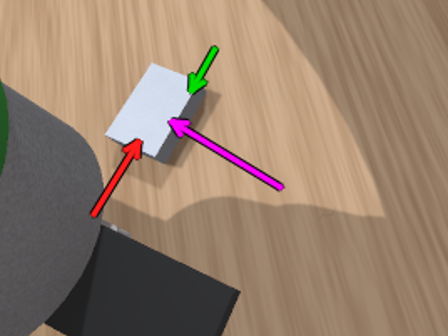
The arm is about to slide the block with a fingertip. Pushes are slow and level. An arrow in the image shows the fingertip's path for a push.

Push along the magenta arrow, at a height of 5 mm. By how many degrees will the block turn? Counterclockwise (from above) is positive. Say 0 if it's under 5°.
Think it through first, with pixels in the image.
The push goes from (280, 187) to (172, 121).
In the image, it goes mostly left.
The center of mass is at (158, 112).
The push's line passes through the center of mass.
Pushing left, through the center of mass, slides it with almost no turn.
Answer: 0
